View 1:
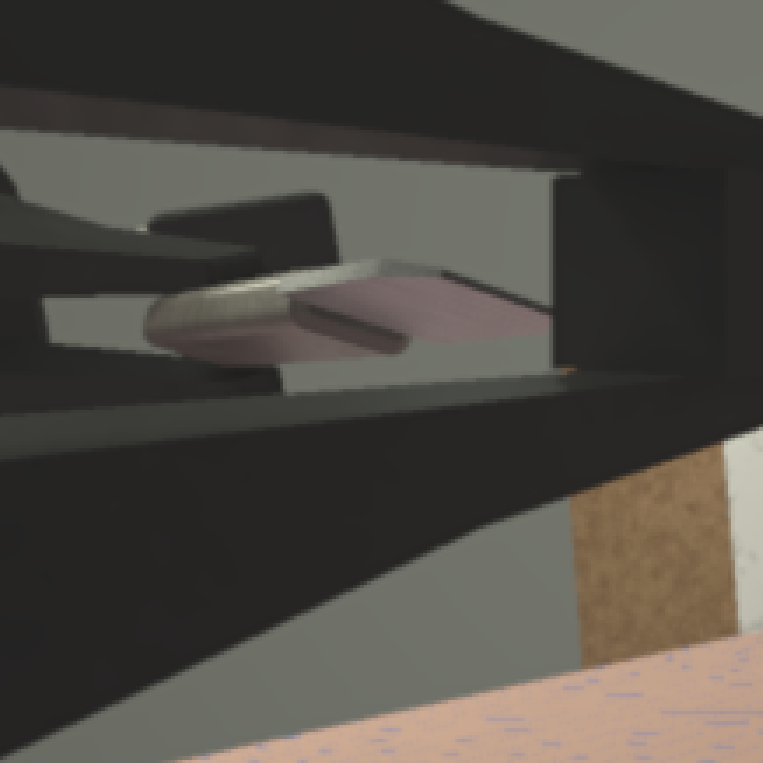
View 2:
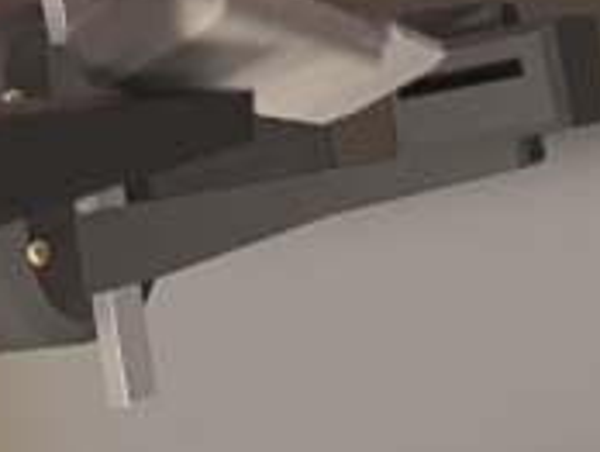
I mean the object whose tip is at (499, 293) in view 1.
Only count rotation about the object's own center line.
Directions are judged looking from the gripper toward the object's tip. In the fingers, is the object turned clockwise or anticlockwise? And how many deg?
Anticlockwise, 29 deg
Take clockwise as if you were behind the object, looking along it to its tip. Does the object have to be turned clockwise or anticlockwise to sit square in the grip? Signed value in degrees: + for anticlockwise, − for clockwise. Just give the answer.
-29
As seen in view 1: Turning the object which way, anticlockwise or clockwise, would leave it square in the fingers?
Anticlockwise
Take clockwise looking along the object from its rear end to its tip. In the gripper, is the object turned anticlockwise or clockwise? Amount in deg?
Anticlockwise, 29 deg
